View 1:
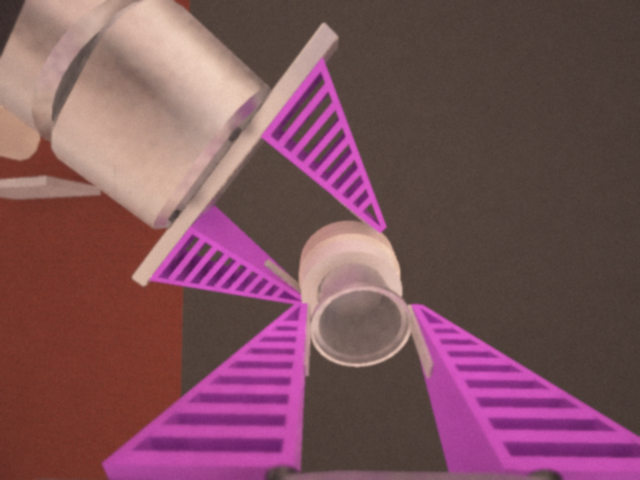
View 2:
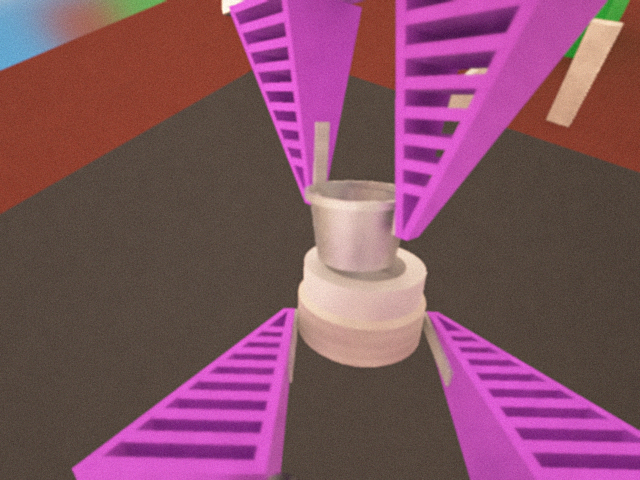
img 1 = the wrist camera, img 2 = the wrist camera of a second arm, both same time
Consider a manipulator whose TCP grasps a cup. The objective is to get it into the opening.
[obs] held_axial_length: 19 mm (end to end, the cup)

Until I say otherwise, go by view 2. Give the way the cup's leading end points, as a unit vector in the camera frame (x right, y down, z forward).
[-0.02, 0.94, 0.33]

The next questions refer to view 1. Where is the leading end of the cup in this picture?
[353, 291]

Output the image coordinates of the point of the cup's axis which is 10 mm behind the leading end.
[356, 309]

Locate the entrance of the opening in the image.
[351, 295]

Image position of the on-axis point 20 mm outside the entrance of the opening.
[356, 334]

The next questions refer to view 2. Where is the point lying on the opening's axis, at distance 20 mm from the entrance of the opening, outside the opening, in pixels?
[370, 196]

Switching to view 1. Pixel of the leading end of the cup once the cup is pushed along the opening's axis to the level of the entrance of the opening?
[352, 286]

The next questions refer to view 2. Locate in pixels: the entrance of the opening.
[364, 261]

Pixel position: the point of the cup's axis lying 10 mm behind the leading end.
[357, 222]

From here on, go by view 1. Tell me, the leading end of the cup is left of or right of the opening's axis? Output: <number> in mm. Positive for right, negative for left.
0.8

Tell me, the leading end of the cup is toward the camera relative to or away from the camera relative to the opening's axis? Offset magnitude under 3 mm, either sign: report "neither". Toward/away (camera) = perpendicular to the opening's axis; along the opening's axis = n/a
toward

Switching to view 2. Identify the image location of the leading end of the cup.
[355, 255]

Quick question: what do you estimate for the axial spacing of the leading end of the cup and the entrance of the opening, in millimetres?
2.9

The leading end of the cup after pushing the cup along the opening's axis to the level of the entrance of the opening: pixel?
[355, 264]
